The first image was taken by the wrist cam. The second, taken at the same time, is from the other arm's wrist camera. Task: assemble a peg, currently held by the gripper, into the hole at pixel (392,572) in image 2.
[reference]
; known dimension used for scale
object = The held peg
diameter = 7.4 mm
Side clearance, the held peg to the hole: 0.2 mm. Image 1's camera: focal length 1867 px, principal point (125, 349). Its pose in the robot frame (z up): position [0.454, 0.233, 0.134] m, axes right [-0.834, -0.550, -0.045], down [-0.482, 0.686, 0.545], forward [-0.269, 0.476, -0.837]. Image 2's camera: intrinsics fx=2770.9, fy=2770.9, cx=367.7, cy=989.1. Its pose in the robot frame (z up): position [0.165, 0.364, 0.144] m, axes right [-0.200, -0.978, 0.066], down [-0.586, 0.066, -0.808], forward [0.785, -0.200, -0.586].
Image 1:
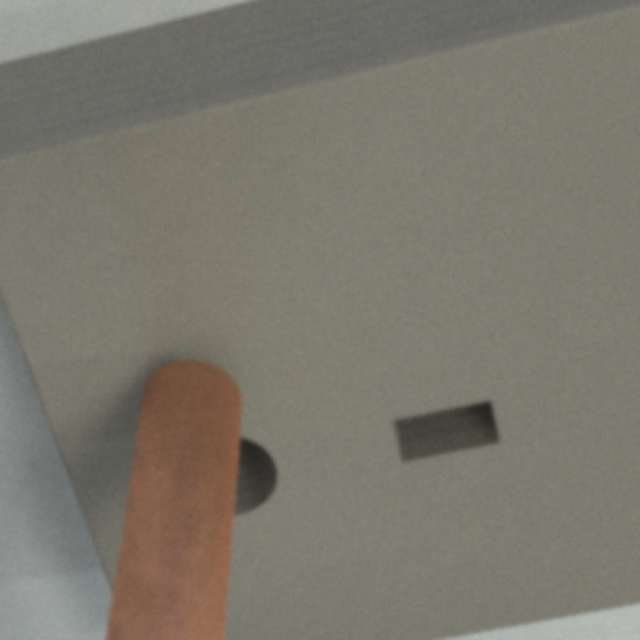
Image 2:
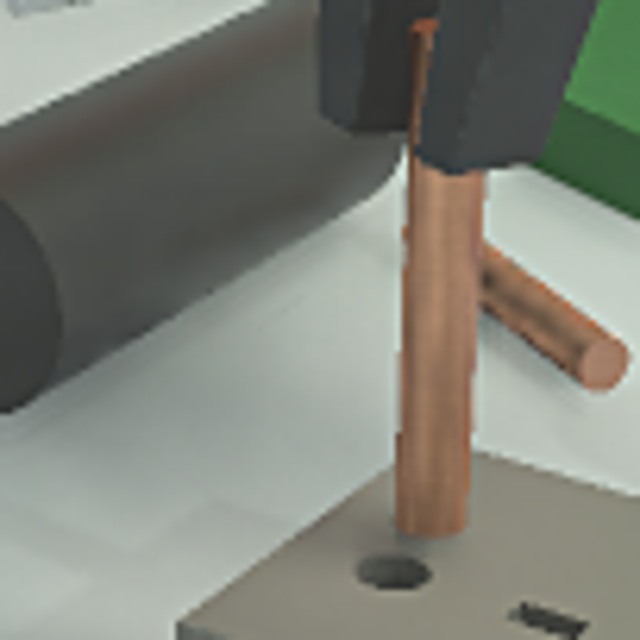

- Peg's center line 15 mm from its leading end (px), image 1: (178, 526)

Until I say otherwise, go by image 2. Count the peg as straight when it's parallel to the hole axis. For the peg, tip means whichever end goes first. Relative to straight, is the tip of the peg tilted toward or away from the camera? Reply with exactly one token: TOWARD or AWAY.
TOWARD
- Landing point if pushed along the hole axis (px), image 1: (193, 388)
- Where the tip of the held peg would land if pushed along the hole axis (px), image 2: (429, 538)
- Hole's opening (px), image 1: (227, 476)

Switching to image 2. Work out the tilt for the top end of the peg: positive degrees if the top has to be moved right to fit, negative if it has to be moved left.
+2°

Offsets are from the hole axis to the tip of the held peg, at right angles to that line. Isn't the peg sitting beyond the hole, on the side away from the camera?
Yes

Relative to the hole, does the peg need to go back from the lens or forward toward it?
Forward toward the lens, 7.9 mm.
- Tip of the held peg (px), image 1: (192, 401)
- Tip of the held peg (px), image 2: (430, 522)
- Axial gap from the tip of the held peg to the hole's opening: 1.8 mm
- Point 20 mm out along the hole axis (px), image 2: (407, 382)
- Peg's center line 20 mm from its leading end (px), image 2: (439, 331)
